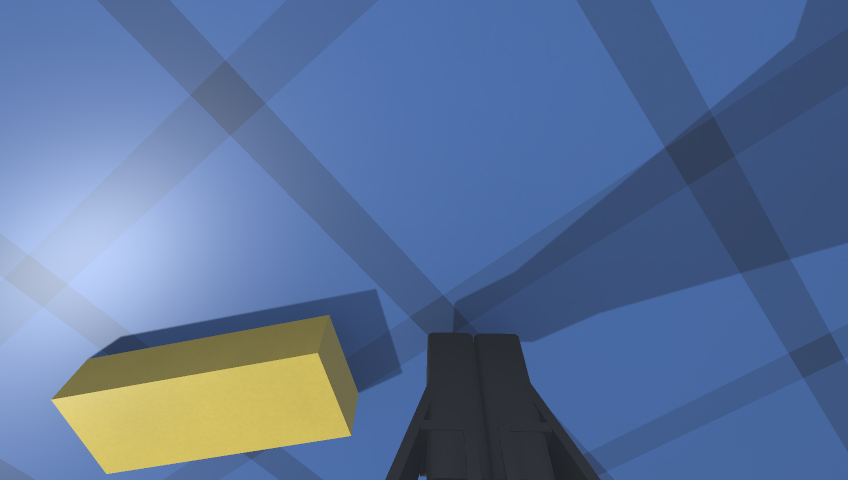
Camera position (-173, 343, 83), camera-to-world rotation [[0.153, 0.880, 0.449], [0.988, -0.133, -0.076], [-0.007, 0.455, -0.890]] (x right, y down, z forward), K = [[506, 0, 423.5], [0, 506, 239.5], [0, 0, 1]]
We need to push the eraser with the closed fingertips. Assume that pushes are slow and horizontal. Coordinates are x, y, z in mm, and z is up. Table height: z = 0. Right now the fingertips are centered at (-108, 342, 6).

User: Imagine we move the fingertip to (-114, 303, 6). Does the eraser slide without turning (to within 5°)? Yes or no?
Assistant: No
